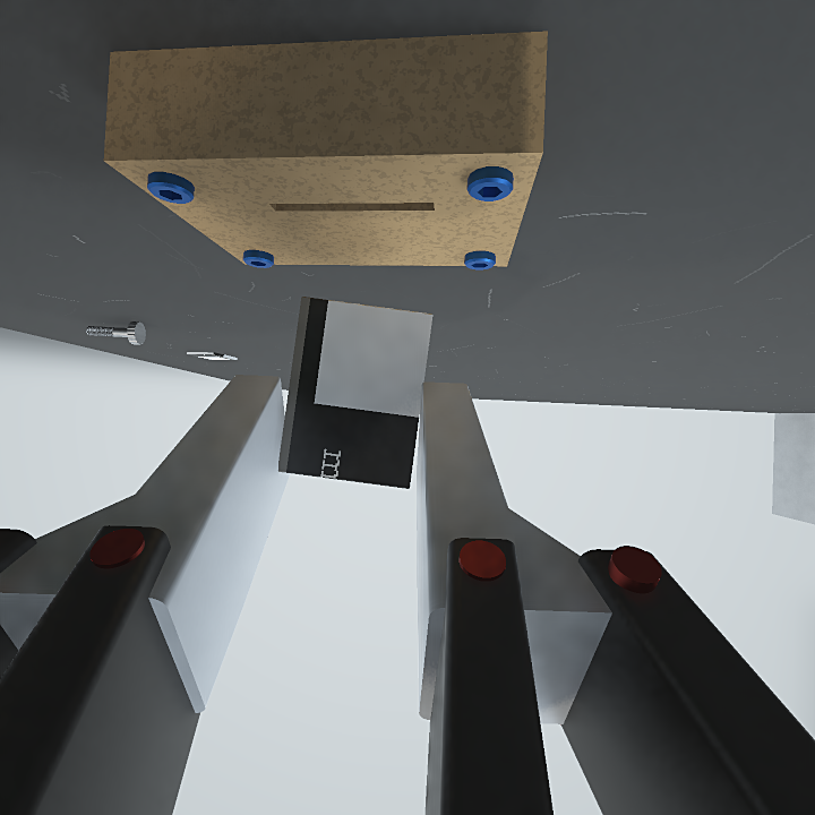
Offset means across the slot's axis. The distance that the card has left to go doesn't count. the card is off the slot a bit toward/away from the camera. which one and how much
away, 16.5 mm
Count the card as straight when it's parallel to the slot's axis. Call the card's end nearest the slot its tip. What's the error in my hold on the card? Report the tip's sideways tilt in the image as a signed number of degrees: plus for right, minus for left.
5.0°
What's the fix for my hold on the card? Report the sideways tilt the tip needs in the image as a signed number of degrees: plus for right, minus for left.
-5.0°
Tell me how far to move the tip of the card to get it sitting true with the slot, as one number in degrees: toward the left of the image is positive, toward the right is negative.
5.0°
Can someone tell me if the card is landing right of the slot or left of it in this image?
It's landing right of it.
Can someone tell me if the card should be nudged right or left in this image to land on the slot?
It should be nudged left.
